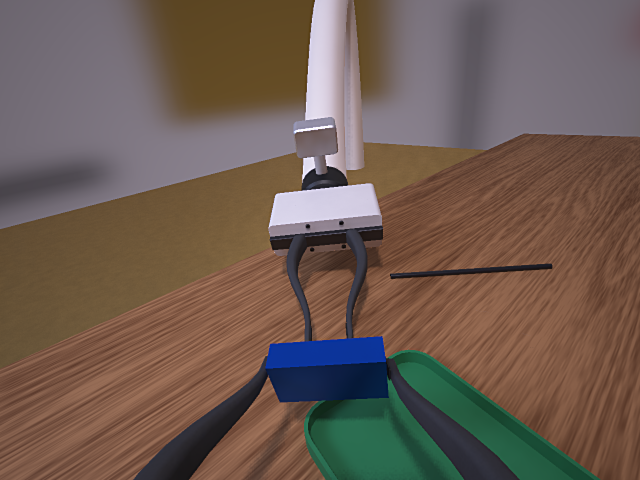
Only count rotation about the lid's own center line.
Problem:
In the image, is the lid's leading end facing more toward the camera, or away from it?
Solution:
away
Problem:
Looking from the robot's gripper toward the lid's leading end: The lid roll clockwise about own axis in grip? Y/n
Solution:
no
